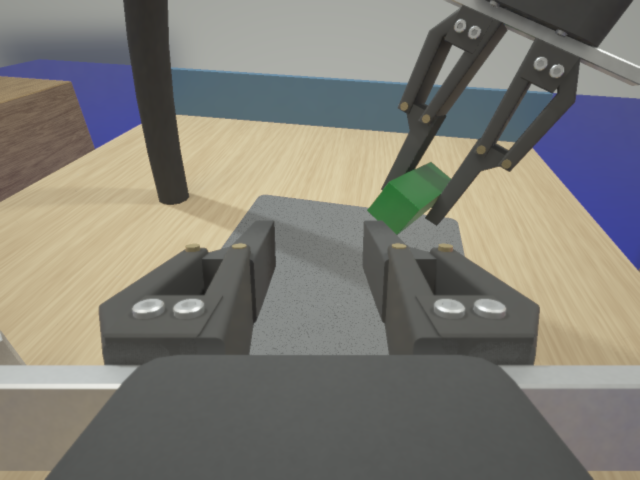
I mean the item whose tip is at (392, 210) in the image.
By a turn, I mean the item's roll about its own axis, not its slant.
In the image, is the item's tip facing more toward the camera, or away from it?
toward
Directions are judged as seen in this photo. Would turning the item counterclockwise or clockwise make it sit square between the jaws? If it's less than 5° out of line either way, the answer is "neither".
counterclockwise
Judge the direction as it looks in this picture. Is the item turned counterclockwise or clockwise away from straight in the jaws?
clockwise
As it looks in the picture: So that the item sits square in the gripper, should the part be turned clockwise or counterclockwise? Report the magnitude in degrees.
8.6° counterclockwise
